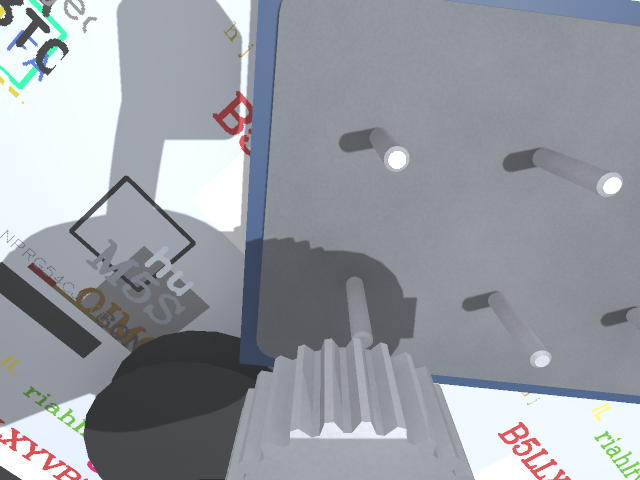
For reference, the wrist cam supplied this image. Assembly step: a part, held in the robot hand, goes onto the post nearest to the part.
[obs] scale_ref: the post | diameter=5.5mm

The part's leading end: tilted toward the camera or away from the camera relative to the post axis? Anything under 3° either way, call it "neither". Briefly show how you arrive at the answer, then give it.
Leading end at (344, 422)
10 mm back along its center line: (346, 468)
If it were straight, that would be at (346, 468)
The difference has a component of 0.0 px toward the camera
At about 4.09 px/mm, that's 0.0 / 4.09 = 0.0 mm
Its tail end leans asin(0.0 / 10) = 0° that way
=> neither
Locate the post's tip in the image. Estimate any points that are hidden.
(362, 342)
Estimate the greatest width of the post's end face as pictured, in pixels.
15 px
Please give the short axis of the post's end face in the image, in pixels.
12 px
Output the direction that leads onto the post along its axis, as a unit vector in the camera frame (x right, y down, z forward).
[0.01, -0.38, 0.92]
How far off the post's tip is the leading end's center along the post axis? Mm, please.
25.1 mm
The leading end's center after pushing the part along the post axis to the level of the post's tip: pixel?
(339, 344)
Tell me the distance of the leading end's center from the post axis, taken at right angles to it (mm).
5.8 mm
